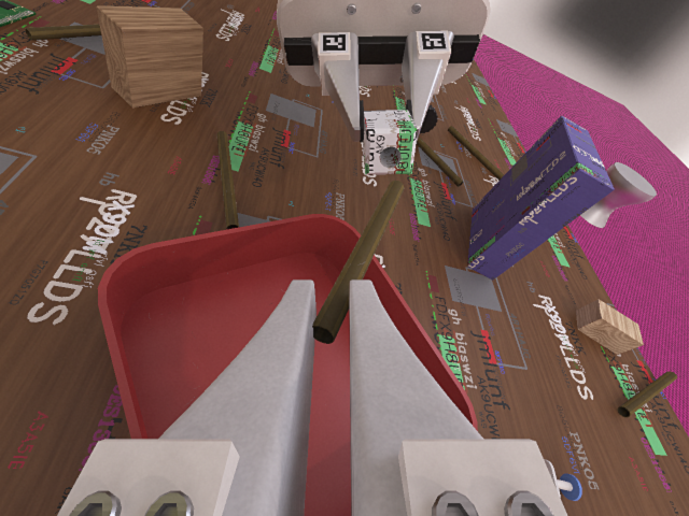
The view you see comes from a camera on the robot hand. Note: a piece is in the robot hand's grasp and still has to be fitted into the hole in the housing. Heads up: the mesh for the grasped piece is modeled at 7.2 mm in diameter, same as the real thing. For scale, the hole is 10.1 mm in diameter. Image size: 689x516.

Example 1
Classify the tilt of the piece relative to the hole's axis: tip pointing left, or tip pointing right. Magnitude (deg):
Right, 19 degrees
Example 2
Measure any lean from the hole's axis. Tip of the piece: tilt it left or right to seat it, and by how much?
Left by 19°
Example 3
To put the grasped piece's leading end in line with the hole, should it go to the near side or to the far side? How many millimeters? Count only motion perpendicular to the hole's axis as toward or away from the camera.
Near side, 9.4 mm
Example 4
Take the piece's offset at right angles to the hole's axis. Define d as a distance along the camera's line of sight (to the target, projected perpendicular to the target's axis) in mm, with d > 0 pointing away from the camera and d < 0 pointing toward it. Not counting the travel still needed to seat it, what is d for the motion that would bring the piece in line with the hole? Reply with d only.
-9.4
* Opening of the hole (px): [390, 157]
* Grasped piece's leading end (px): [396, 187]
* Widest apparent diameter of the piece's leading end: 16 px
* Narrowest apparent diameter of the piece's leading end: 14 px
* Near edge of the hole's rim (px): [387, 147]
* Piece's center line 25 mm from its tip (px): [382, 215]
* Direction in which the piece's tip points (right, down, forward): [0.34, -0.61, 0.72]
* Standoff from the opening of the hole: 12.3 mm
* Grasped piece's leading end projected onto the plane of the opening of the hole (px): [393, 175]
